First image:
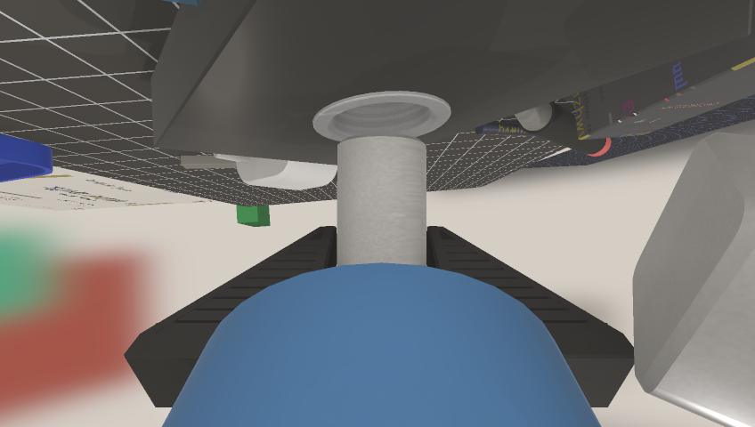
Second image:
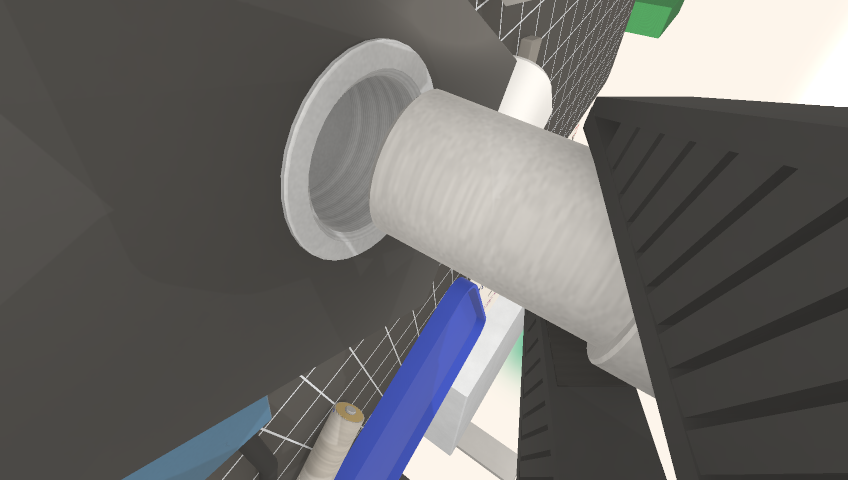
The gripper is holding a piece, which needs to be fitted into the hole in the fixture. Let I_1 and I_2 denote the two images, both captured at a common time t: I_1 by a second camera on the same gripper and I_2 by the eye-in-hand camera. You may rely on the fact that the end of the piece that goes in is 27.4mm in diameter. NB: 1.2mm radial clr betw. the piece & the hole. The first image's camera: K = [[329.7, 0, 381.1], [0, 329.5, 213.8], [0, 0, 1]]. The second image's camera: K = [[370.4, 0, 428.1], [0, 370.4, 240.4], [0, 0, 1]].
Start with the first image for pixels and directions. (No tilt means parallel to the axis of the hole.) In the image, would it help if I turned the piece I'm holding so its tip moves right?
No
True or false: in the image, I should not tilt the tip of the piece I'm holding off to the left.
False
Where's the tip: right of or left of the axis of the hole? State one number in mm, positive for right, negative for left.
-0.7
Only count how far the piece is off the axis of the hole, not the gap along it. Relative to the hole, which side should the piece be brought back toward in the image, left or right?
Right
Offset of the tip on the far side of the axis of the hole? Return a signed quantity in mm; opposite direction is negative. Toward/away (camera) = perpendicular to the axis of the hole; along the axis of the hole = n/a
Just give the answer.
+3.6
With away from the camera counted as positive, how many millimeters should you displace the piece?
-3.6 mm
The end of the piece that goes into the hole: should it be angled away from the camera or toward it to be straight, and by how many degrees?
Away from the camera, 2°
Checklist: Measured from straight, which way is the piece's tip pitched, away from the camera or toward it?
The tip is pitched 2° toward the camera.
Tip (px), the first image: [381, 143]
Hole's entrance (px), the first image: [382, 124]
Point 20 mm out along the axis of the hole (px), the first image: [387, 190]
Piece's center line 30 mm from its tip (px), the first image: [381, 240]
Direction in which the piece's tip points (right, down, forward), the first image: [0.00, -1.00, 0.03]
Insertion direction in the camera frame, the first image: [-0.09, -0.99, 0.06]
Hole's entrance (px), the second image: [376, 162]
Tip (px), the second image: [409, 162]
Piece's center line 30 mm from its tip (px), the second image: [563, 233]
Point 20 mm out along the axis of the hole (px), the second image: [470, 204]
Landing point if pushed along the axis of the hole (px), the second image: [388, 153]
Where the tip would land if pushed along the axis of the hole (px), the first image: [380, 128]
